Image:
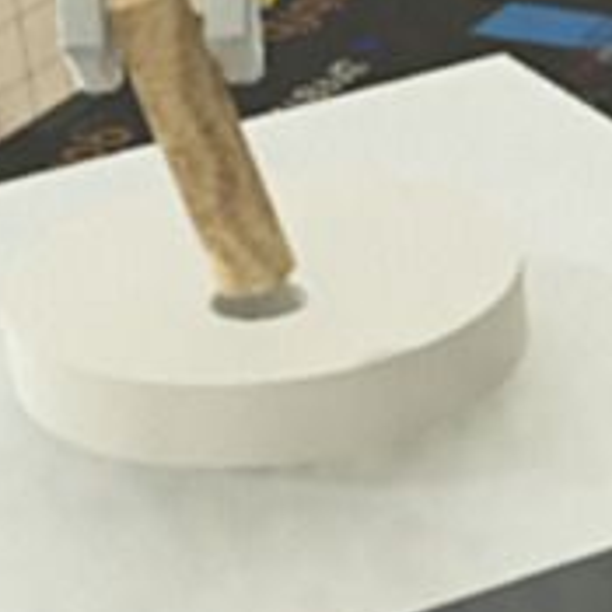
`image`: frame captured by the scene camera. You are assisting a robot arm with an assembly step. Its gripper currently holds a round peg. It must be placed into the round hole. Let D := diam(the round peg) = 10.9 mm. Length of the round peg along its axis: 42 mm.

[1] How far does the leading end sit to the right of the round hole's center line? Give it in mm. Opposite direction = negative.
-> 0.3
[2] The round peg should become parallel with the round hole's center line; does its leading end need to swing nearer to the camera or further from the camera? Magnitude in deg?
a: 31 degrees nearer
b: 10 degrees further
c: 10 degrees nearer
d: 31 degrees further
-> b
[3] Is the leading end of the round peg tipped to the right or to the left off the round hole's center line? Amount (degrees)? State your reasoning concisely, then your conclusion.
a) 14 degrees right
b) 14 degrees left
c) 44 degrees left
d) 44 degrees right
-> Leading end at (260, 282)
30 mm back along its center line: (174, 71)
If it were straight, that would be at (229, 70)
The difference has a component of 55.7 px to the left
At about 7.86 px/mm, that's 55.7 / 7.86 = 7.1 mm
Its back end leans asin(7.1 / 30) = 14° that way, so its leading end points to the right
Answer: a
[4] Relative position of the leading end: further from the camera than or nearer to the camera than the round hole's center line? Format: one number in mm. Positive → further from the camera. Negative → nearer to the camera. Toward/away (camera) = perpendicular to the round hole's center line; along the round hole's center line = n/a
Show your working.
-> Leading end at (260, 282), round hole at (260, 298)
Gap along the axis ≈ 10.2 mm
Pushed straight in, it lands at (270, 351)
Its miss has a component of 53.8 px nearer to the camera
Scale that way ≈ 3.11 px/mm
Offset = 53.8 / 3.11 = 17.3 mm
Answer: -17.3
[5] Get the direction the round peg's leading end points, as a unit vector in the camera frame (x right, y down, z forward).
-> [0.28, 0.86, 0.43]
